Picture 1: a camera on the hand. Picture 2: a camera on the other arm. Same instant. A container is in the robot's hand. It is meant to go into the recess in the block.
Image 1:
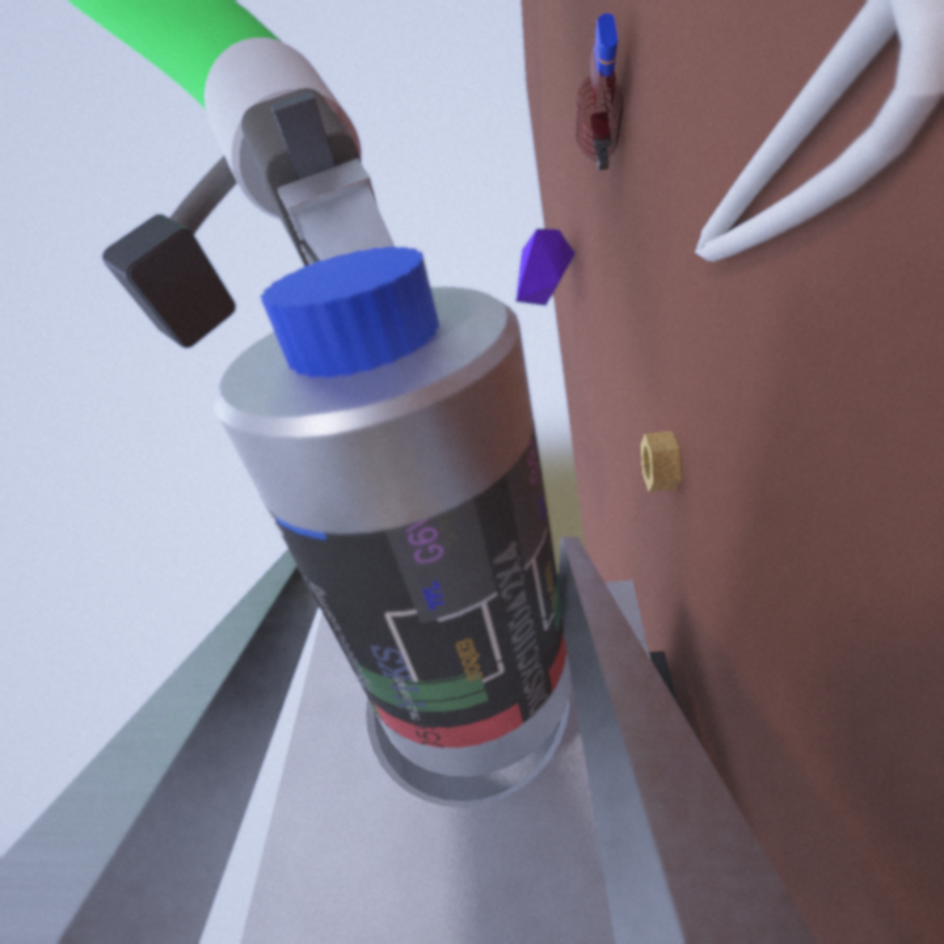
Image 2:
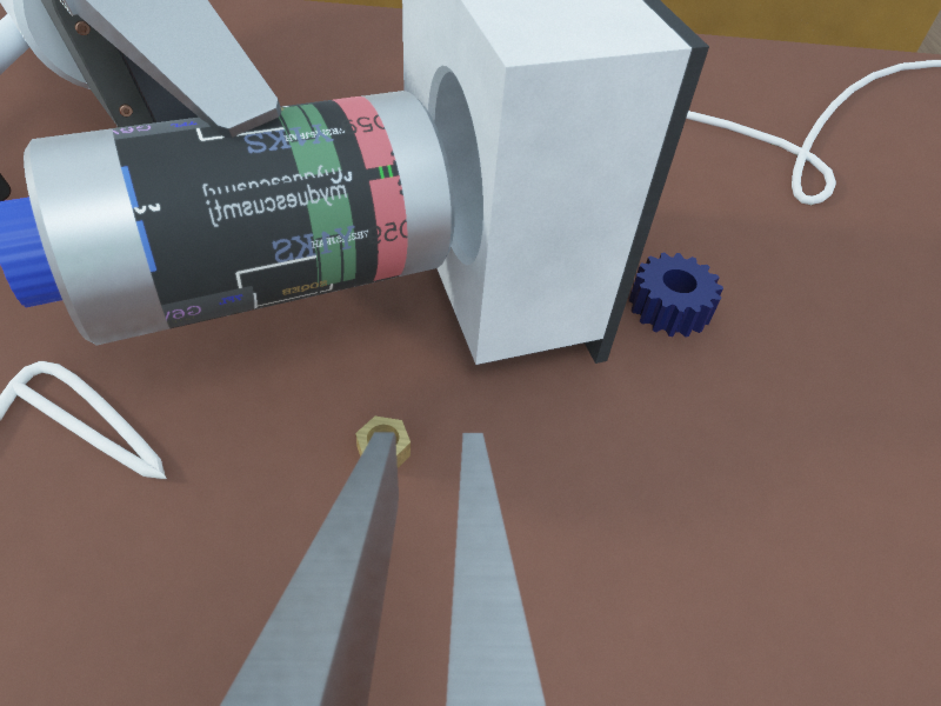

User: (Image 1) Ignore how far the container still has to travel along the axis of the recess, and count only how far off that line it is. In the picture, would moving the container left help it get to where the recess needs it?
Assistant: Yes
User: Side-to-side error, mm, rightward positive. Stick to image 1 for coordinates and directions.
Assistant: 3.5 mm
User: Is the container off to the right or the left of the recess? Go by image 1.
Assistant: It's off to the right.
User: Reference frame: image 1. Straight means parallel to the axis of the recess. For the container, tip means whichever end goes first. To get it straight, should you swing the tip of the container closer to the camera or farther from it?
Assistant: farther
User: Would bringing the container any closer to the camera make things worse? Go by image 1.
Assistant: Yes
